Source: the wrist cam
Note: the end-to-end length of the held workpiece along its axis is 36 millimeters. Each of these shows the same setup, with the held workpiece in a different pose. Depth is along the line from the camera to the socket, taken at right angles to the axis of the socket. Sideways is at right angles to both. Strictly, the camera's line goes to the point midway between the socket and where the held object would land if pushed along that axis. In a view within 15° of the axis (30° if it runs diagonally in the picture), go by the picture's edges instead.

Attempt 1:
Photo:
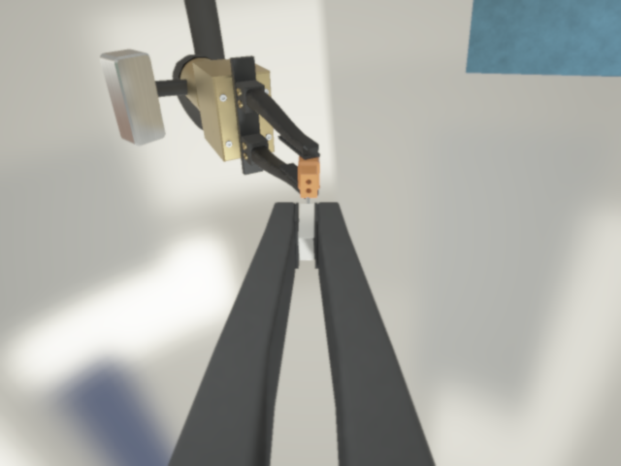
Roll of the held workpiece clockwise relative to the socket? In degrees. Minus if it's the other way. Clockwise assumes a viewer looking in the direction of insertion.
-1.7
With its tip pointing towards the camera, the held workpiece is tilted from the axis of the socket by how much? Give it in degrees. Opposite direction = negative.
0.0
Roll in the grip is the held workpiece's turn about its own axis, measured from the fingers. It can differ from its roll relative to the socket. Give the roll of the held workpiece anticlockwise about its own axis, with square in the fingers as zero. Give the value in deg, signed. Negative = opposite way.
1.7
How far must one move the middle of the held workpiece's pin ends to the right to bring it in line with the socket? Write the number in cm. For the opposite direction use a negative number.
0.00
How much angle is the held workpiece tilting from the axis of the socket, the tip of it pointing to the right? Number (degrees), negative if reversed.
0.0
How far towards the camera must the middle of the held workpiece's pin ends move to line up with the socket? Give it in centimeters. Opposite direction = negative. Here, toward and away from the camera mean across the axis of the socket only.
-0.14

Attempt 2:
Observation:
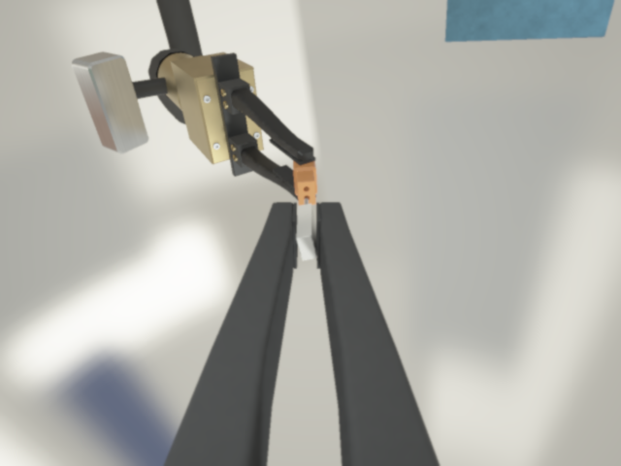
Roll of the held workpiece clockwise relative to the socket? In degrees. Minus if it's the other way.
-9.1
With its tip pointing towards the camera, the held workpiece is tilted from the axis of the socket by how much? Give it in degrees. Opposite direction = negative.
-4.9
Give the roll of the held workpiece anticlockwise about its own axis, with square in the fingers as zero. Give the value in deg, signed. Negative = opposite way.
11.6
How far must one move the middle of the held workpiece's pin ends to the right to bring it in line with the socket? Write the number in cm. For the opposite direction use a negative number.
0.01
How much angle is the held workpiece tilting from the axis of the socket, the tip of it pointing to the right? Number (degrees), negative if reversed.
2.8
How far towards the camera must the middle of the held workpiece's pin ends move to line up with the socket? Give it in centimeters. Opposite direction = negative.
-0.13

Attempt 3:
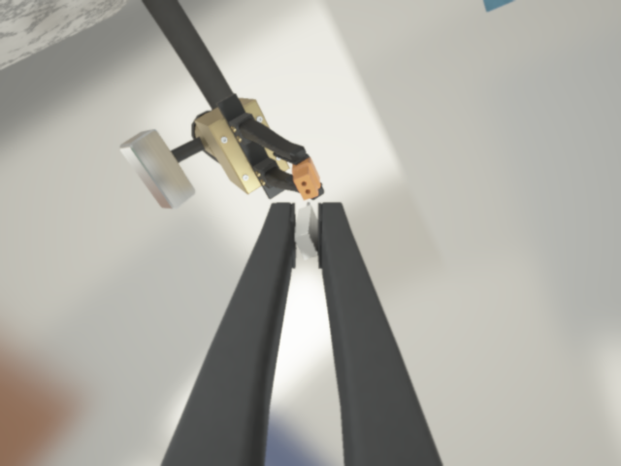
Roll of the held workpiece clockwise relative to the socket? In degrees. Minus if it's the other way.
2.0
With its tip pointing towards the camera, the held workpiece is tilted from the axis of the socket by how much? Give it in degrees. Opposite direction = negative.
-3.9
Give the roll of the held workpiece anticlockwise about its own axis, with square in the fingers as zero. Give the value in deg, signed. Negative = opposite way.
21.1
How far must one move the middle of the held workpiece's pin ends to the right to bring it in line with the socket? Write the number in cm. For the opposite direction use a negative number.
-0.25
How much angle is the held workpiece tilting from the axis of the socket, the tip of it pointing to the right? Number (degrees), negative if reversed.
2.8
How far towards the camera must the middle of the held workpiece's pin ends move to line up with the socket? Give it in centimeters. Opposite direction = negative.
-0.26

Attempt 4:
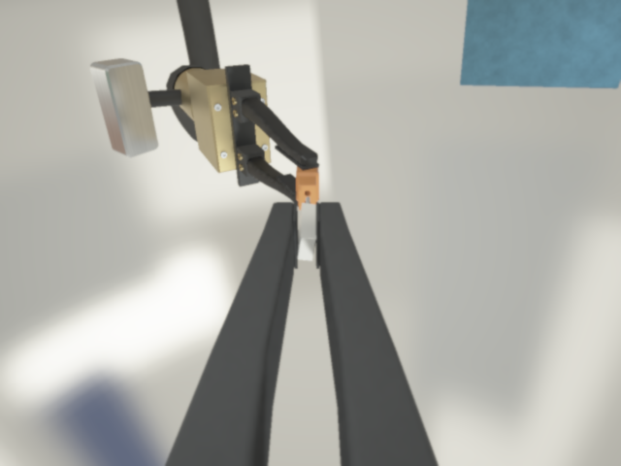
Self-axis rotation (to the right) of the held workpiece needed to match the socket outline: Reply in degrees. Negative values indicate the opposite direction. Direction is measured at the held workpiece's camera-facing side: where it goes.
-8.9
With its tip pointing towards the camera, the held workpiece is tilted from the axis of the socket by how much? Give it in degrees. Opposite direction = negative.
2.3
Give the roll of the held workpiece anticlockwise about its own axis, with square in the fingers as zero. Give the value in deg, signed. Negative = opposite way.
-8.9
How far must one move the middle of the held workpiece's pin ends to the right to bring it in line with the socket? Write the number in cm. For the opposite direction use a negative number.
0.01
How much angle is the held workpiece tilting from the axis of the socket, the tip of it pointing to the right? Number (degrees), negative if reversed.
-0.1
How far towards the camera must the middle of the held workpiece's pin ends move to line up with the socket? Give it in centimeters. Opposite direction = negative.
-0.13

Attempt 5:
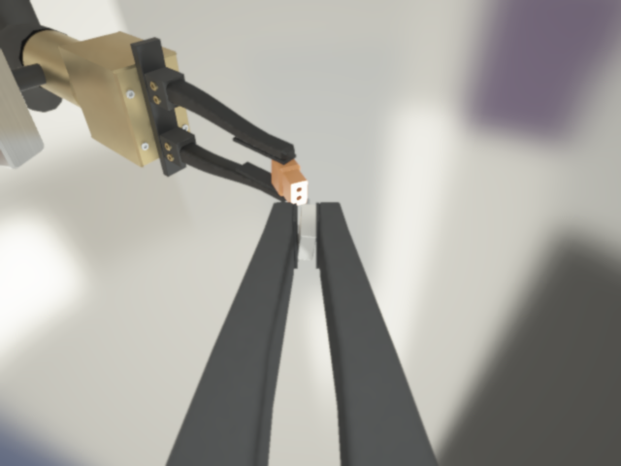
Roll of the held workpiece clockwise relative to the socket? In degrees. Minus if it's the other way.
8.0
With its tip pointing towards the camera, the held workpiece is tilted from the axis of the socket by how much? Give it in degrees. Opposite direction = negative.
-22.0
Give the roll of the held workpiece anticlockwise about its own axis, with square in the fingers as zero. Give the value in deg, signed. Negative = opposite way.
-8.0
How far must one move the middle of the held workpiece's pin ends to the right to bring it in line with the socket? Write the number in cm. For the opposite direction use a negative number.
-0.02
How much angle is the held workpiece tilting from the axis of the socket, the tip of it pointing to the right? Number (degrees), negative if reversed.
16.2
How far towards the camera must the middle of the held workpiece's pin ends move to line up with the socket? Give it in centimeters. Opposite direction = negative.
-0.03

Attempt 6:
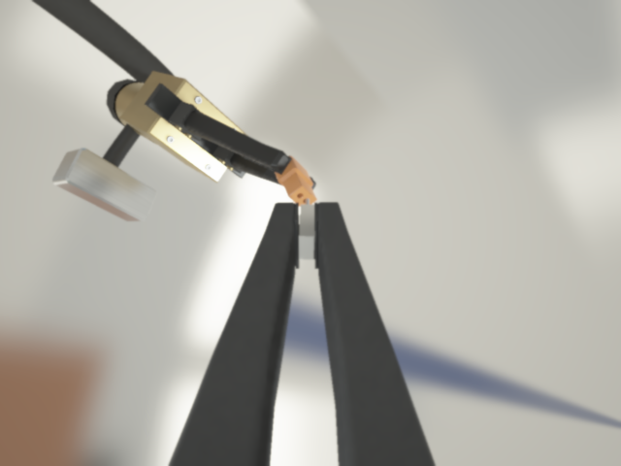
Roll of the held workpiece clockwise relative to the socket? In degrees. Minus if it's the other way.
38.6
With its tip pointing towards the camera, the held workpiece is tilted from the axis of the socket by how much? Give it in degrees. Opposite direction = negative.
-20.4
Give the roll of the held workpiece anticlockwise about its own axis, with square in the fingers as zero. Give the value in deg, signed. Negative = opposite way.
-1.4
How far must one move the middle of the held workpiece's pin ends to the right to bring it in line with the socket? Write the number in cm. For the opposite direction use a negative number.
-0.06
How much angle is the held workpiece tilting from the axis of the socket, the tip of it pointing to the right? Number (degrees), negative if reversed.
11.5
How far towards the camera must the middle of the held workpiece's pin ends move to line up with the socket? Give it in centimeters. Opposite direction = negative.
-0.13

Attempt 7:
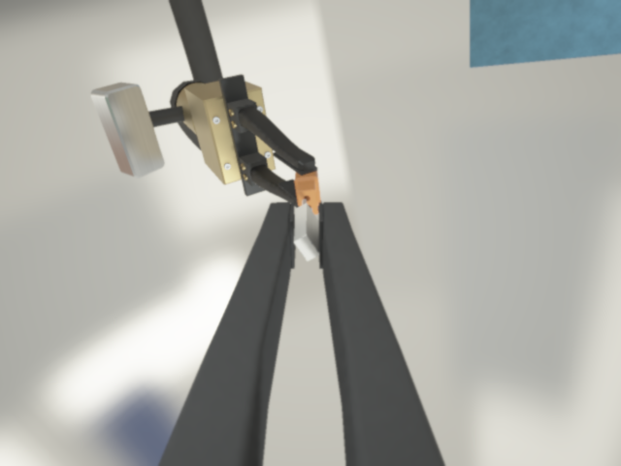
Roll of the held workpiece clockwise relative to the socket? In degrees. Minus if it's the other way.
-23.8
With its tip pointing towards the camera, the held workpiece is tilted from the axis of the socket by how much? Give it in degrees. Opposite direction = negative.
0.0
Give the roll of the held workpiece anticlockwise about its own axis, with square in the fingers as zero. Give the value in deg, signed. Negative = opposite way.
30.1
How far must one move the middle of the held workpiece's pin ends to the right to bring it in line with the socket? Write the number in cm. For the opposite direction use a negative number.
0.01
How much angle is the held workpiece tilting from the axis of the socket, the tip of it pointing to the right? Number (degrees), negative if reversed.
0.0
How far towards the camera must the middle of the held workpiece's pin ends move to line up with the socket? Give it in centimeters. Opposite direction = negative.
-0.15
